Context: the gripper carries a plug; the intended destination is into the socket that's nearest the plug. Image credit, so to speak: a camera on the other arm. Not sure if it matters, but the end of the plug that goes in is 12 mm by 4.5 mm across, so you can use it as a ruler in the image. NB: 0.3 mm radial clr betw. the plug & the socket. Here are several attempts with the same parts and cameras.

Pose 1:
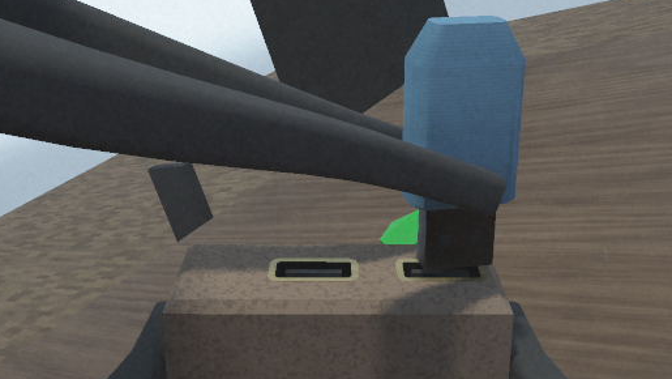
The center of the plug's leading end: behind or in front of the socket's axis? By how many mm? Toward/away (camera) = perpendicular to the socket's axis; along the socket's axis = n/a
1 mm behind
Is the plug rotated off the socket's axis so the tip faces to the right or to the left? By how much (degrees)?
0°
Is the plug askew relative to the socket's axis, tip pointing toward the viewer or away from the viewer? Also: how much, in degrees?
0°
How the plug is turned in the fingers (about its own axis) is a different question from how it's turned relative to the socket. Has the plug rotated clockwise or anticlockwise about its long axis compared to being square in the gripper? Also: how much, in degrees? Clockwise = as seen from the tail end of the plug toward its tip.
16° clockwise
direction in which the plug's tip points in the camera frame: [0.00, 0.96, 0.28]

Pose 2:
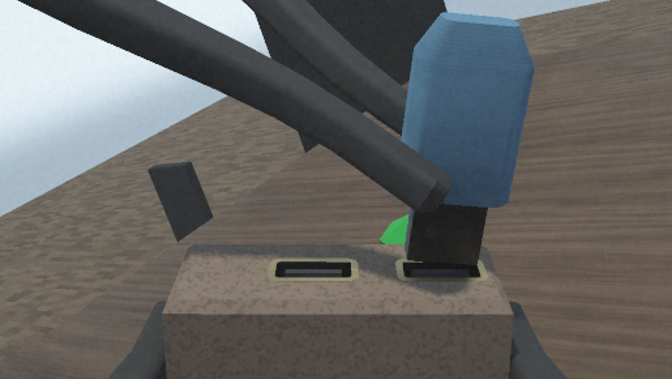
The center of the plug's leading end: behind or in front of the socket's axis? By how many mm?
2 mm behind
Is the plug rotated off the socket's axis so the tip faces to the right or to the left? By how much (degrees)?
6° left
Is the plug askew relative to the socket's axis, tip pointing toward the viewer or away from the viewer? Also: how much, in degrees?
2° away
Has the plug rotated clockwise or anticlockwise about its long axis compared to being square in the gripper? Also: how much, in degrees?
26° anticlockwise
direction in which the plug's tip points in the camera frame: [-0.10, 0.94, 0.33]

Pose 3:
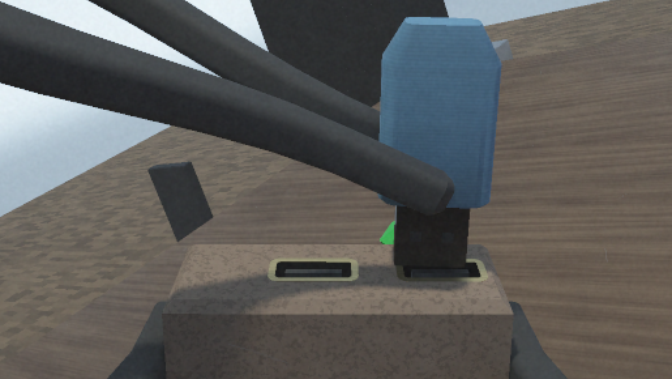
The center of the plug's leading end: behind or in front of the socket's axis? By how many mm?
2 mm behind
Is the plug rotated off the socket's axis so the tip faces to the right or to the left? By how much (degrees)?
1° left
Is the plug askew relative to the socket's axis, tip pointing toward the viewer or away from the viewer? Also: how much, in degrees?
1° away
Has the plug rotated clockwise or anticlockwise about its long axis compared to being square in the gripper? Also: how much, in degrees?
2° clockwise
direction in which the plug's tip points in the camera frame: [-0.02, 0.95, 0.30]

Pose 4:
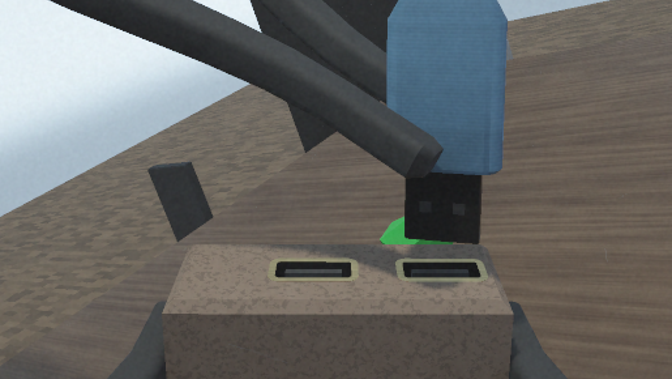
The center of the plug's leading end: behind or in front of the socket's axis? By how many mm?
2 mm in front
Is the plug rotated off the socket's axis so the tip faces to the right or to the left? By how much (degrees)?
1° right
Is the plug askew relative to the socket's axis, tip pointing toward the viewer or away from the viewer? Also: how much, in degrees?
6° toward
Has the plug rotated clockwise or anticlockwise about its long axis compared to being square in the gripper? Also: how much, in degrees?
15° anticlockwise
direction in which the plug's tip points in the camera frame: [0.00, 0.98, 0.18]

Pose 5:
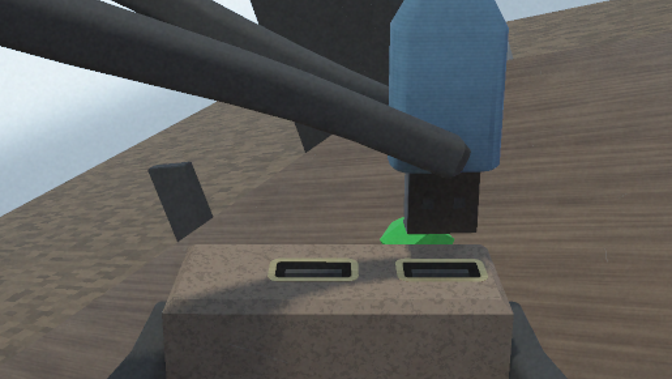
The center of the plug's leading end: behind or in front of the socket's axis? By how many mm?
5 mm behind
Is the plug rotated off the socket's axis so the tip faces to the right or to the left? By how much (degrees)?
0°
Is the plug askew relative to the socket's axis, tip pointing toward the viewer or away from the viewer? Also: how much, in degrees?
0°
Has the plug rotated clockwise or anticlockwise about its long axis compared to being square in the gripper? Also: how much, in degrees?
3° clockwise
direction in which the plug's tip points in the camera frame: [0.00, 0.96, 0.28]

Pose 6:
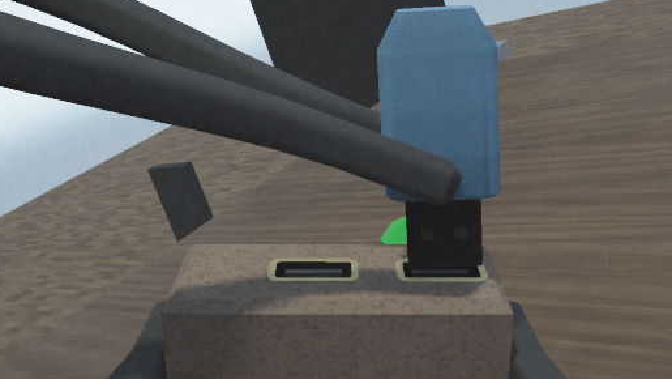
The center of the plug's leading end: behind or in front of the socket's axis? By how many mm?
2 mm in front
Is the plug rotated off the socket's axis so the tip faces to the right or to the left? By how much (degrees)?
5° right
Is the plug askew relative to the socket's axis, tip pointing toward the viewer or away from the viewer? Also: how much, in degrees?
4° toward
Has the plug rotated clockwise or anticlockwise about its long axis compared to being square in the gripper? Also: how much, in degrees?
4° clockwise
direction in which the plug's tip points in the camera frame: [0.07, 0.98, 0.20]
